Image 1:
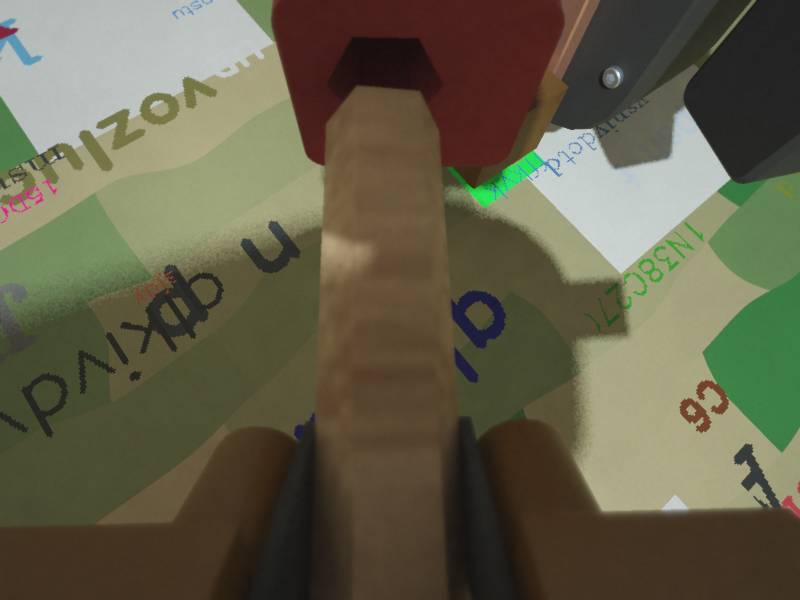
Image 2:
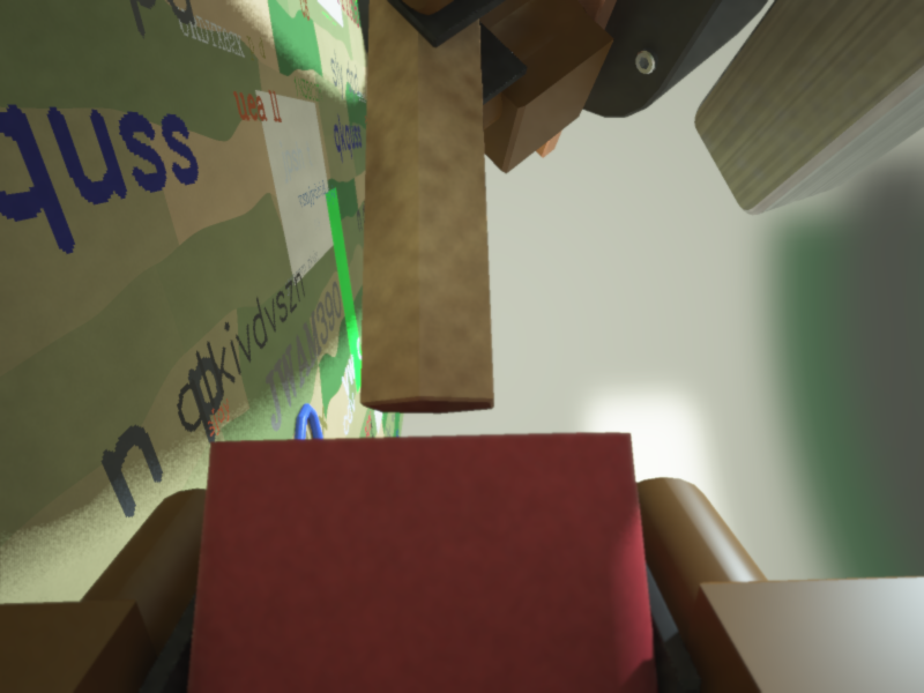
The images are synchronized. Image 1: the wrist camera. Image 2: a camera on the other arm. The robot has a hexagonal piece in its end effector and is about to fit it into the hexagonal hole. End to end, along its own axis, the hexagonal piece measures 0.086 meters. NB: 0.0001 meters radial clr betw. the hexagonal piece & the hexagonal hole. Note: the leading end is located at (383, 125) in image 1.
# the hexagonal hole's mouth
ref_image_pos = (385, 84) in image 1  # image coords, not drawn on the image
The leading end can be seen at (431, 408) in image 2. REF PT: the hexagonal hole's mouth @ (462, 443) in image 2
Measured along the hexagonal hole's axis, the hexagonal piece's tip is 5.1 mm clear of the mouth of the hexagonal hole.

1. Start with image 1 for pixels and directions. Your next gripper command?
Twist the hexagonal piece 5 degrees anticlockwise, as seen from its tail end. Move the hexagonal piece 4.2 mm toward the viewer. Then push it straight in.

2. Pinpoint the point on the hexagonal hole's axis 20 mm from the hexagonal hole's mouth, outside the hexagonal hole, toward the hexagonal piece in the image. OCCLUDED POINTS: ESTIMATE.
(387, 182)

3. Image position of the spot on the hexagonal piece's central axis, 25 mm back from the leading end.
(385, 251)

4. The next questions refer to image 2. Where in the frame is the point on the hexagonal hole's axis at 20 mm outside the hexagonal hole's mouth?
(459, 304)

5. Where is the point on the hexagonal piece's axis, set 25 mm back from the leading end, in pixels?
(429, 242)

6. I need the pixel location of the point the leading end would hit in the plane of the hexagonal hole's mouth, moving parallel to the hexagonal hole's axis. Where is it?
(431, 444)

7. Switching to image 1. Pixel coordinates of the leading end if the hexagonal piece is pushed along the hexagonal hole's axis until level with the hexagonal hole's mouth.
(383, 103)
